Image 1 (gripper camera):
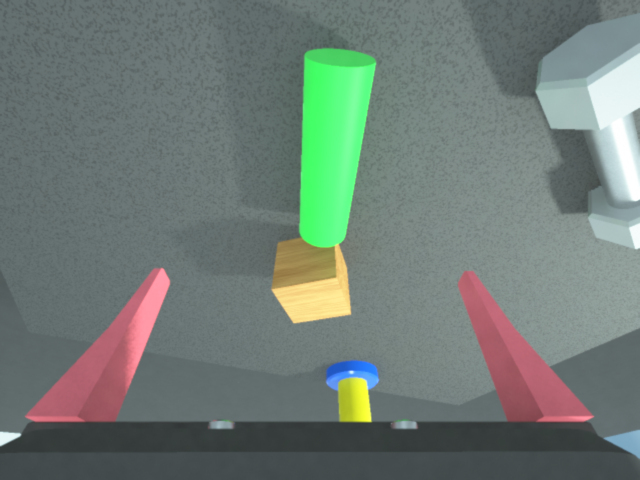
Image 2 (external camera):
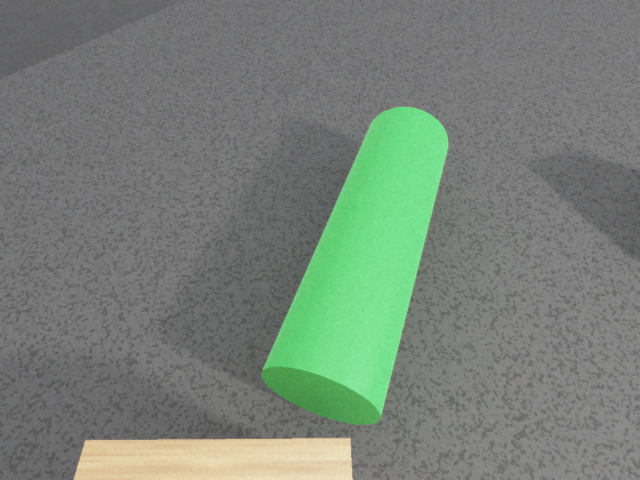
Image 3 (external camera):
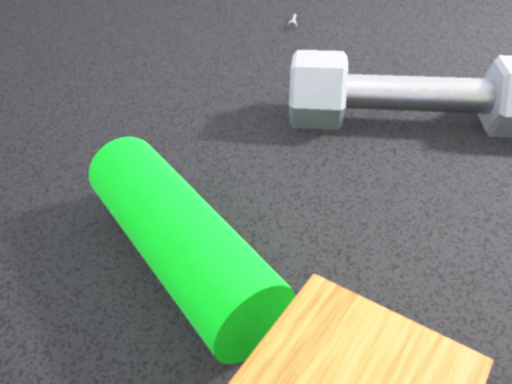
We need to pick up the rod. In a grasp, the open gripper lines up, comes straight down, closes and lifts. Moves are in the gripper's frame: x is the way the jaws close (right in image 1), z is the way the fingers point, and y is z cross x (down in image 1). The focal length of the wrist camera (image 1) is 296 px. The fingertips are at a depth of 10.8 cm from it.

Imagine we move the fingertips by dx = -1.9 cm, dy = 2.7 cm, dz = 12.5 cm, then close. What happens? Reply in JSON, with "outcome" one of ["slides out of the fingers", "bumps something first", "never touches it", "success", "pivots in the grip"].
{"outcome": "success"}
